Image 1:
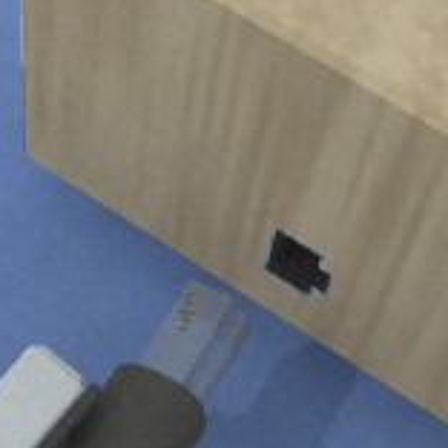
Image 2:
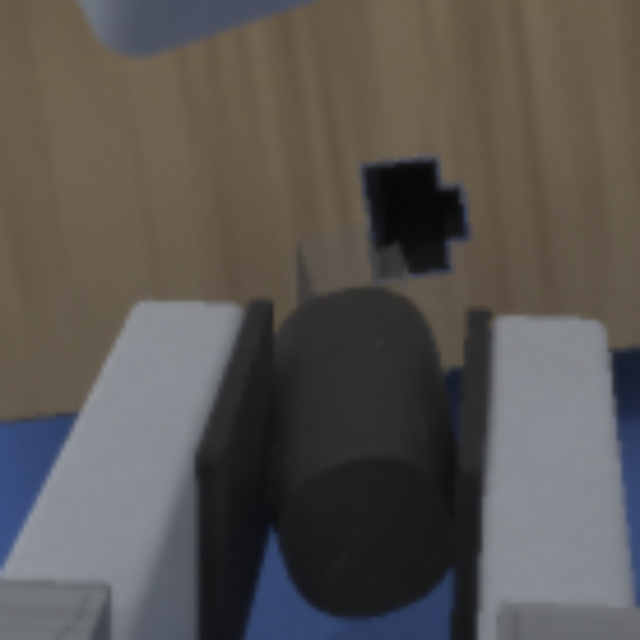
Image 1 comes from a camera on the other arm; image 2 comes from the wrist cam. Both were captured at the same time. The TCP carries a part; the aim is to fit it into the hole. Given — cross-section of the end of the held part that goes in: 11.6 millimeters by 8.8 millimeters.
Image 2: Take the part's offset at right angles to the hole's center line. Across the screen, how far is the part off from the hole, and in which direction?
4.9 mm to the left
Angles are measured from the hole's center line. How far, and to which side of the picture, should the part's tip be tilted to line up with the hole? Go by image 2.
5.4° to the right
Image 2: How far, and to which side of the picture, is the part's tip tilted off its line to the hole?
5.4° to the left
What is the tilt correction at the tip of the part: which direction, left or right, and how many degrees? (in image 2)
Right, 5.4°
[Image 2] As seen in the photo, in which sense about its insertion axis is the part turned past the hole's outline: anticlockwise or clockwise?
anticlockwise
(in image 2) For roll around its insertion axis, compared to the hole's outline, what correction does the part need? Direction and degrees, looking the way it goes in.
Clockwise 9.3°
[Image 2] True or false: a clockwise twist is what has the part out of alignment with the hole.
False
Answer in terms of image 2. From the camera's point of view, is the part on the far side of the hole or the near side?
The far side
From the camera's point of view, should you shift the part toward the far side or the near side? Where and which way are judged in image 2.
The near side
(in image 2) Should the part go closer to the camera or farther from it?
Closer
